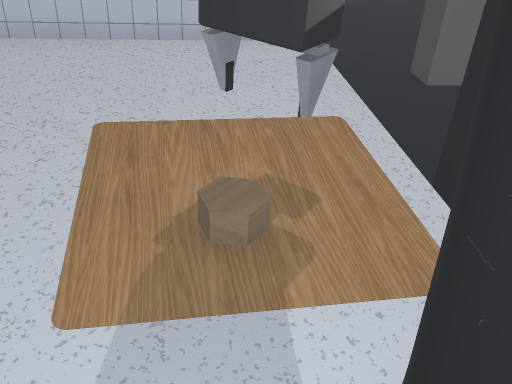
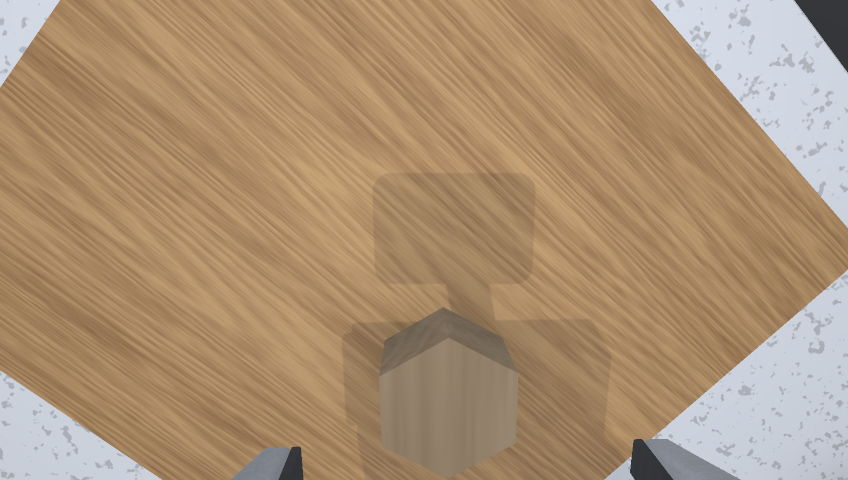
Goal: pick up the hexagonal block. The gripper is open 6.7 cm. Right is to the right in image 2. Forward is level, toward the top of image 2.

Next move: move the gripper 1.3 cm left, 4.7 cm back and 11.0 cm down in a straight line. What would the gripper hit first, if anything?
The hexagonal block
